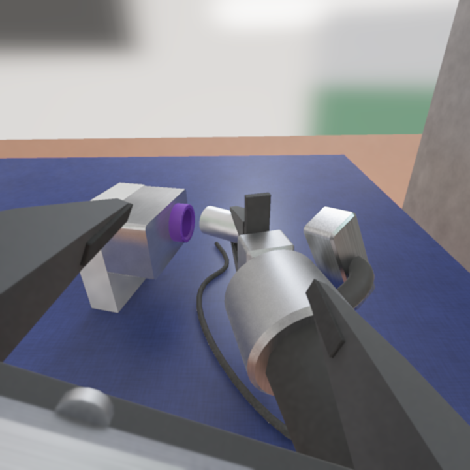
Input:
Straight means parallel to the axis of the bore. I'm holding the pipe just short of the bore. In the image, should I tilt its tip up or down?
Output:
Down
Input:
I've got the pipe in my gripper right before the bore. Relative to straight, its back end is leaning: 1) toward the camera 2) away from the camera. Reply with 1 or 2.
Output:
1
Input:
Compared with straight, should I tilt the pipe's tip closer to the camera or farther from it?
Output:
Closer to the camera.
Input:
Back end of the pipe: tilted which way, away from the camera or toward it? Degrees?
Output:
Toward the camera, 15°
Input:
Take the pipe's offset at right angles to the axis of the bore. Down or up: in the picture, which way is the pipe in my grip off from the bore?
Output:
up
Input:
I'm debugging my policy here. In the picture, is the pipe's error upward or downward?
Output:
Upward
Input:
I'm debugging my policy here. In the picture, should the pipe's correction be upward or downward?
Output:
Downward
